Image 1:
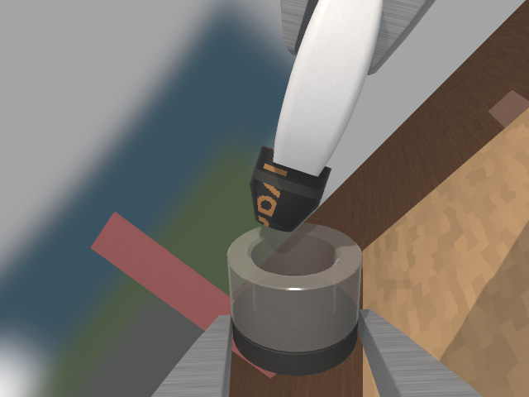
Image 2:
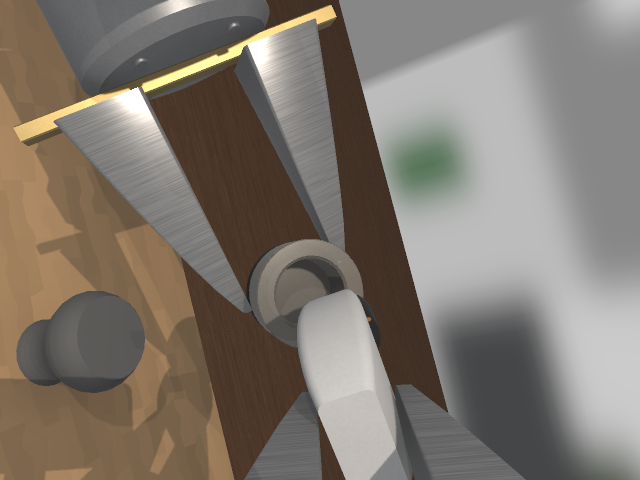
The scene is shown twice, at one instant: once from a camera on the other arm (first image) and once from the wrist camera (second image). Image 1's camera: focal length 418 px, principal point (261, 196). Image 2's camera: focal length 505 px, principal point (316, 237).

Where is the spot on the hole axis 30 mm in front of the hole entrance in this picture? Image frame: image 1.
(293, 152)
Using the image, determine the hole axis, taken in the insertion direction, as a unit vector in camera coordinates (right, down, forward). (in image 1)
[0.03, 0.93, 0.37]
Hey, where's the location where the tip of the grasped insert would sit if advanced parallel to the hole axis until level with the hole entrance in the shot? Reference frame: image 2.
(335, 308)
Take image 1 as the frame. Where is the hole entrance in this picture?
(293, 250)
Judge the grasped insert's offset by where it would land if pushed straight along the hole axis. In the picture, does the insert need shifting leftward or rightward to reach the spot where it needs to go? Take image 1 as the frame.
It needs shifting rightward.
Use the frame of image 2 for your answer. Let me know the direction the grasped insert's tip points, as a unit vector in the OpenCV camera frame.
[-0.04, -0.30, 0.95]
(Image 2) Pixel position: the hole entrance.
(311, 293)
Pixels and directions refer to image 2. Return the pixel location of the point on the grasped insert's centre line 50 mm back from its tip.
(354, 393)
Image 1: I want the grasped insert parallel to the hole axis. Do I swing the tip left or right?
right
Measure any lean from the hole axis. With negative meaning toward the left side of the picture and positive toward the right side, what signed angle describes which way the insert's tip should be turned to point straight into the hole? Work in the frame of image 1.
+19°
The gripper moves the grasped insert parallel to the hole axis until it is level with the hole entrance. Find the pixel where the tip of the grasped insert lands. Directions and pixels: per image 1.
(274, 237)
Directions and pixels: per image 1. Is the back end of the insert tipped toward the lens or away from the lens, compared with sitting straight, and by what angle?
Away from the lens, 15°
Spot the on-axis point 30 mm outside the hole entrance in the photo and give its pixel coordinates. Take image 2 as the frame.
(336, 299)
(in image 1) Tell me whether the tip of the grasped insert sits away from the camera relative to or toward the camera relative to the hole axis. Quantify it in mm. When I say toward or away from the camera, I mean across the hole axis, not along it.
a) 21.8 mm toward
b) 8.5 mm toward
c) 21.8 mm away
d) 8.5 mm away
d
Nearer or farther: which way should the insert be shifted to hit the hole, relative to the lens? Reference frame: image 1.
Nearer
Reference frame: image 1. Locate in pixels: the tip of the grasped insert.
(273, 224)
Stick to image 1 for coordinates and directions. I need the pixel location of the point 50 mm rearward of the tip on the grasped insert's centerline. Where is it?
(326, 66)
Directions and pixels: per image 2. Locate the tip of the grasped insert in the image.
(339, 309)
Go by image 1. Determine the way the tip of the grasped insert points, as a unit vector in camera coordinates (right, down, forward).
[-0.31, 0.94, 0.14]
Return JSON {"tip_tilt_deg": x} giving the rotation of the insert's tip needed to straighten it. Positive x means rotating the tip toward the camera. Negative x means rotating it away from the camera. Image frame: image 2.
{"tip_tilt_deg": 7}
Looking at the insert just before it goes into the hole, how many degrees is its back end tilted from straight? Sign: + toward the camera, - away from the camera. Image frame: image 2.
+7°
